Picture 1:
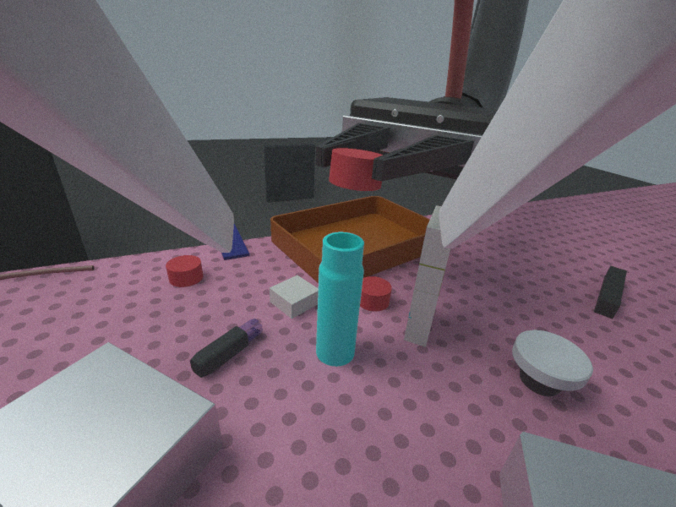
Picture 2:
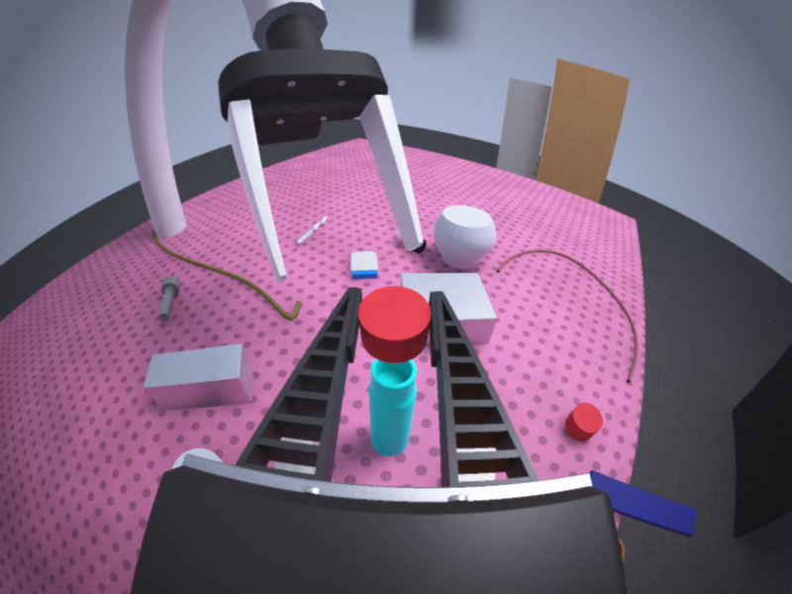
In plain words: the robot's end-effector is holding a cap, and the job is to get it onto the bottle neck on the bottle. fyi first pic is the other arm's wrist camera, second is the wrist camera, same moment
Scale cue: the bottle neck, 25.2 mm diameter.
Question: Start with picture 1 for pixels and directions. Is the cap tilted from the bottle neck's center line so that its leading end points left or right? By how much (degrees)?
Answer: 4 degrees left
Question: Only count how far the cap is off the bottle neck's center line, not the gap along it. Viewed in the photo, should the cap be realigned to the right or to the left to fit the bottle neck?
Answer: Left
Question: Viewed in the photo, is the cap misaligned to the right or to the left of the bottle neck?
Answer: Right
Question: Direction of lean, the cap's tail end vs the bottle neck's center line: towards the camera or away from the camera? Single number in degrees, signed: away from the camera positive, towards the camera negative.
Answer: 4
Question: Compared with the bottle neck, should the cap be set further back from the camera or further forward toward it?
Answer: Further forward
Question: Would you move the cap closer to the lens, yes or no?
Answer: Yes
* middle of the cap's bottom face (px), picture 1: (354, 183)
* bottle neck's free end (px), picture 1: (343, 240)
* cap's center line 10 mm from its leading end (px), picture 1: (357, 166)
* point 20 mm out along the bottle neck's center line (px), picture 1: (345, 210)
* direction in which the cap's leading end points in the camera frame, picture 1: [-0.13, 0.90, 0.42]
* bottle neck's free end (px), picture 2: (393, 369)
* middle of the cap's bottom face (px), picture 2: (394, 335)
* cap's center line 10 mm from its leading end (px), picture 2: (394, 321)
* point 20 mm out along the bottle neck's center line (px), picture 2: (395, 345)
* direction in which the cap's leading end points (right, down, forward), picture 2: [-0.01, 0.70, 0.72]
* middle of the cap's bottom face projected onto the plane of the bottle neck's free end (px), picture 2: (392, 379)
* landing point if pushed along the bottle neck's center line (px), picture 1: (350, 237)
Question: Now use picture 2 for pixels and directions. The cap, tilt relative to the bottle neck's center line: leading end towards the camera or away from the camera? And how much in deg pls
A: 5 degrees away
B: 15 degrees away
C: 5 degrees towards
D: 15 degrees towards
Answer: A
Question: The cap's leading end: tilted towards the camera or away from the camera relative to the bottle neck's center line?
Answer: away
